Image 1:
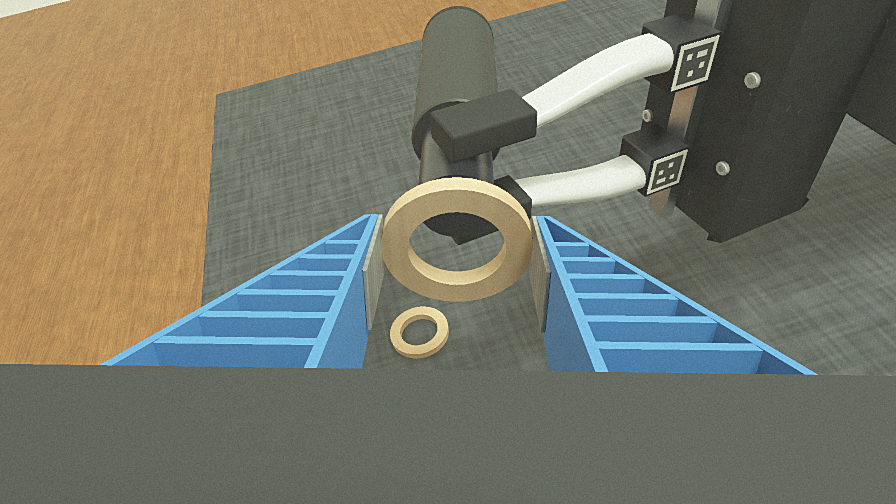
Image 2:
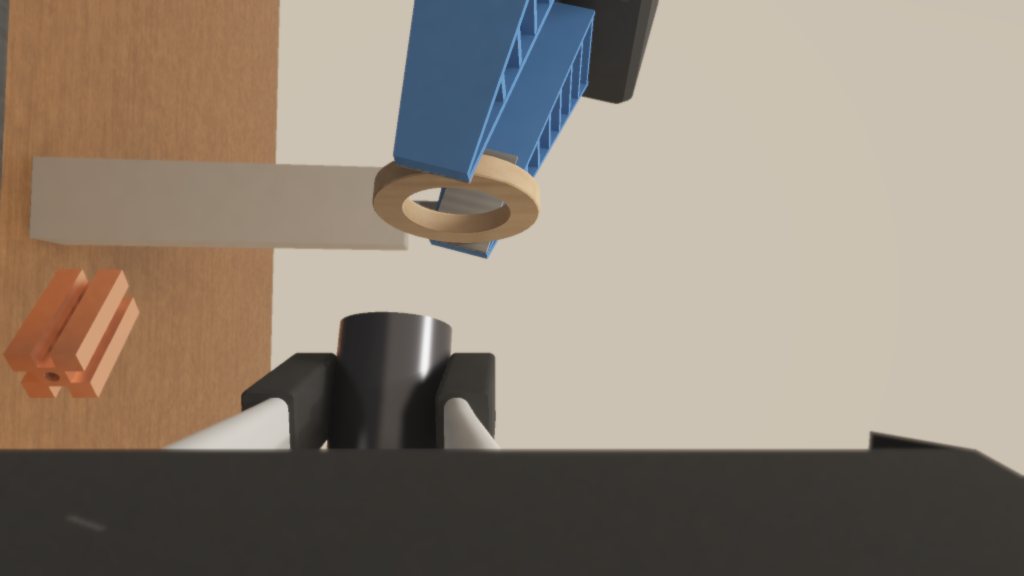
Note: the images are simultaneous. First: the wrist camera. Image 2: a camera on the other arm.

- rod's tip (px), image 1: (455, 207)
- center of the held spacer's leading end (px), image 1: (456, 237)
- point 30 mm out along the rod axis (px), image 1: (454, 279)
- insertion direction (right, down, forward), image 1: [0.02, -0.68, 0.73]
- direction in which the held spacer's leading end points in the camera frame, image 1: [0.02, -0.68, 0.73]
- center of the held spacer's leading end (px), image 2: (456, 212)
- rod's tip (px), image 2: (396, 327)
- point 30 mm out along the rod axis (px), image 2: (407, 198)
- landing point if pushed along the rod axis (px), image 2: (450, 327)
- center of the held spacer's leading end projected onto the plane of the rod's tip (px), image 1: (457, 175)

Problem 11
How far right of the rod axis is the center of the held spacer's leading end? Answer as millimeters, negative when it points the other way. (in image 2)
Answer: 11.2

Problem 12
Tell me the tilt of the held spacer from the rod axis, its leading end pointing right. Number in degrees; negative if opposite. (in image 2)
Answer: 0

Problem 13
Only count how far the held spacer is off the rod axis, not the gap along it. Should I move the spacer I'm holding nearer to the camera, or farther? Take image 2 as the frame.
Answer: I should move it farther.

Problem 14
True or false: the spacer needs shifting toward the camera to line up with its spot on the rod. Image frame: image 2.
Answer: False

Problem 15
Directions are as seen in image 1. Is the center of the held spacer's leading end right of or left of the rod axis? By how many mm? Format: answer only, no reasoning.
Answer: right, 0.4 mm
